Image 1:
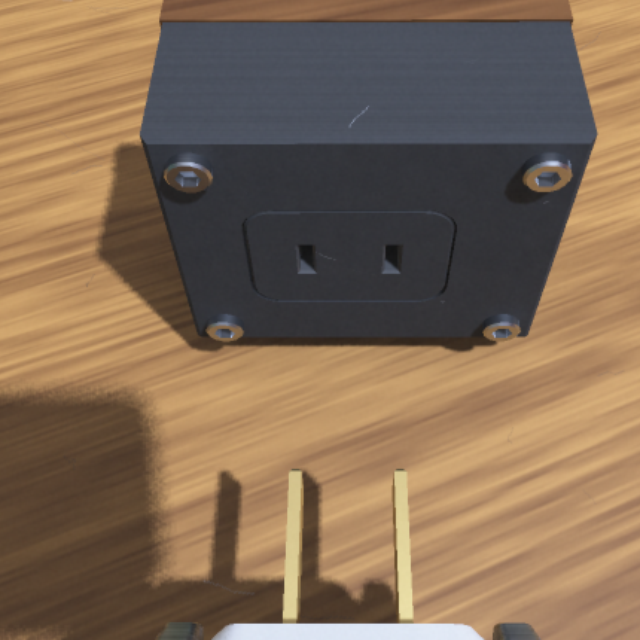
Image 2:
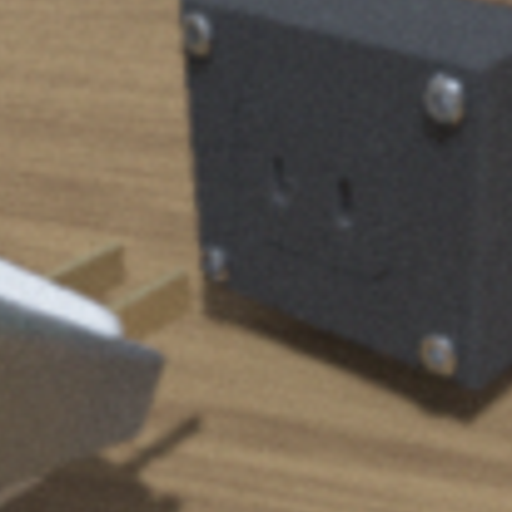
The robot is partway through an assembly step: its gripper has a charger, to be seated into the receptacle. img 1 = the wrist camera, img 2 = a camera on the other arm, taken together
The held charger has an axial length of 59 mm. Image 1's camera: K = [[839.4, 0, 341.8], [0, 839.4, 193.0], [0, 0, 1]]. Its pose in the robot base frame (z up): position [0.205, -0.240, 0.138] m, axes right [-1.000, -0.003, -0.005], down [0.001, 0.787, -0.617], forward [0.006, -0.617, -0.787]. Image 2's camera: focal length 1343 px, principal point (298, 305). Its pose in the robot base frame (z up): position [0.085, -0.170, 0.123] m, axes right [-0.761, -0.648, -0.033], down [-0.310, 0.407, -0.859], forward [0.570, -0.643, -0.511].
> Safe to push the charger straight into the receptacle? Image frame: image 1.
Yes. It's lined up and straight, so slide it straight in.
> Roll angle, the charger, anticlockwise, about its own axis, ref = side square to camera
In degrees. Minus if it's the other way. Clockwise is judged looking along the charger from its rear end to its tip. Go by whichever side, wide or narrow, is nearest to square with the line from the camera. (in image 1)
0
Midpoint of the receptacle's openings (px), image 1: (349, 259)
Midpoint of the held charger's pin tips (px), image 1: (347, 477)
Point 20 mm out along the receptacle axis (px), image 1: (349, 385)
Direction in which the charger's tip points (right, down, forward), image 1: [0.00, -0.78, 0.62]
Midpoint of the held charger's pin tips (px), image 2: (154, 274)
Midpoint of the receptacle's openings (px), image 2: (309, 191)
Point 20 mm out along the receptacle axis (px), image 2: (218, 240)
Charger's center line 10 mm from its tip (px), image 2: (100, 303)
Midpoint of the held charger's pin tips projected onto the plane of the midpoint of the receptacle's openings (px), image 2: (308, 190)
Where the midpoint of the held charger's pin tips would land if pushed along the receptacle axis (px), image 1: (347, 259)
